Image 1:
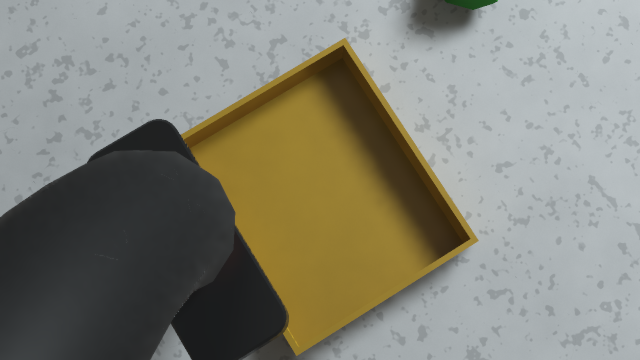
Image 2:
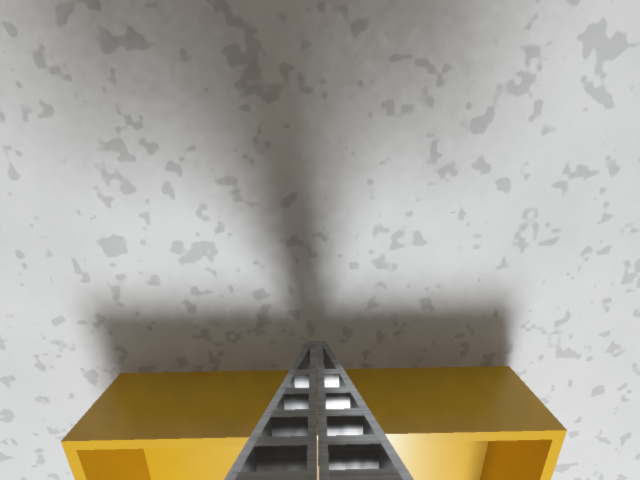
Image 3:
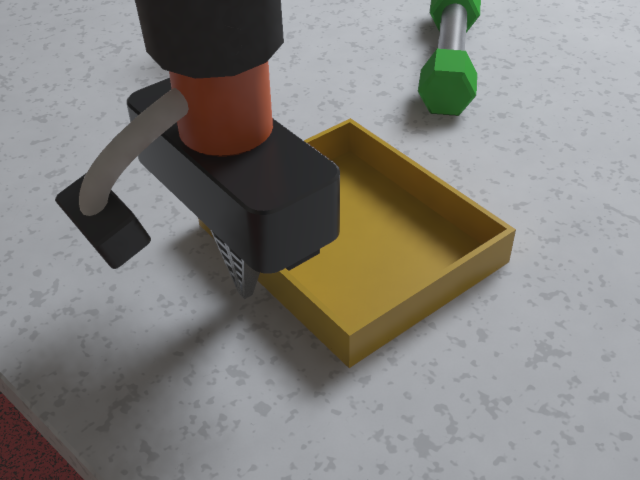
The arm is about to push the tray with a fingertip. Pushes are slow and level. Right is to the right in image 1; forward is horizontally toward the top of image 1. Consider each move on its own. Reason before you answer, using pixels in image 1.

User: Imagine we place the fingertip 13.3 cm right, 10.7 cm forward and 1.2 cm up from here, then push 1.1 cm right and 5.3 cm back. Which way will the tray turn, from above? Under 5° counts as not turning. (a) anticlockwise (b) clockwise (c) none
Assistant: Center of mass: [321, 196]
Path: [404, 107] to [421, 182]
Looking along the push, its line passes 6.9 cm left of the center of mass.
Pushing on the left turns it clockwise.
Answer: b

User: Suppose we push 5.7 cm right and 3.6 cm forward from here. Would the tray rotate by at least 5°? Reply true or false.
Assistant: Center of mass: [321, 196]
Path: [213, 263] to [296, 211]
The line of the push goes through the center of mass.
That leaves almost no lever to turn it.
Answer: false

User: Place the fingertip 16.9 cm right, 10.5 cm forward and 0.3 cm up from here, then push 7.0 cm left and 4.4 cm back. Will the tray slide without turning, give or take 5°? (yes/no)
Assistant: Center of mass: [321, 196]
Path: [454, 114] to [355, 174]
The line of the push goes through the center of mass.
That leaves almost no lever to turn it.
Answer: yes
